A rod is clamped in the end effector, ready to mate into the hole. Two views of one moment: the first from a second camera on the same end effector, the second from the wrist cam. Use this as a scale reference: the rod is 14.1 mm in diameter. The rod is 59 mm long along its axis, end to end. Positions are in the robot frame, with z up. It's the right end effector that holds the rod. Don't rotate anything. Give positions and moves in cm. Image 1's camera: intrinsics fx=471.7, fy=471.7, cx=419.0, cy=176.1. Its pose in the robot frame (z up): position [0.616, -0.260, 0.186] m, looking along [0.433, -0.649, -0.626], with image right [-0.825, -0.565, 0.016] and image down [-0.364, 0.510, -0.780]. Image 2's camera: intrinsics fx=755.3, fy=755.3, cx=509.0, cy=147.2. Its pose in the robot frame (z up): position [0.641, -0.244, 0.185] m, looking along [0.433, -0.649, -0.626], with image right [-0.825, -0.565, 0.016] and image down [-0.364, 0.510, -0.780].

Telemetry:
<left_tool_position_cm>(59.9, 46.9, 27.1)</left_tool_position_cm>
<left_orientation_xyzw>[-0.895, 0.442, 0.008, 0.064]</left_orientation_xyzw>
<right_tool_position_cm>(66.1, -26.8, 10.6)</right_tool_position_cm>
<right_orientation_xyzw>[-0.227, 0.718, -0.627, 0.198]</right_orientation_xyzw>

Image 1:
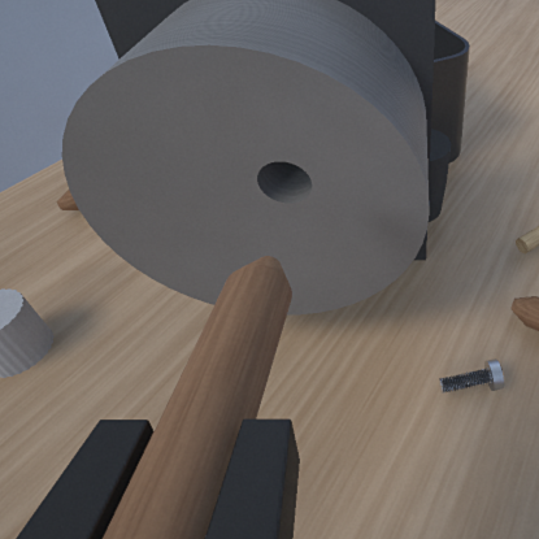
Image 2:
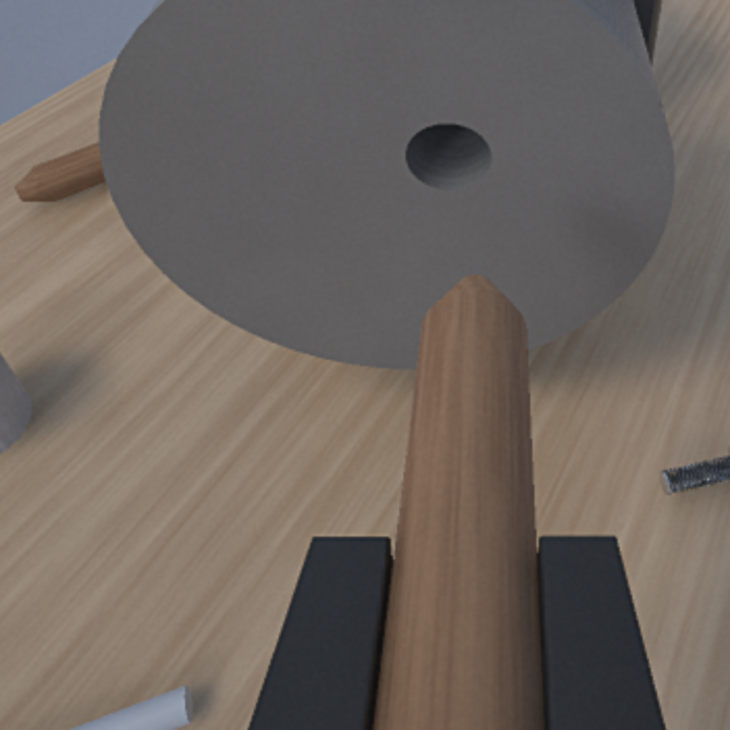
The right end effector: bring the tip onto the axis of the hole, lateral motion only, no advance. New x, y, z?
(66.6, -26.4, 9.7)
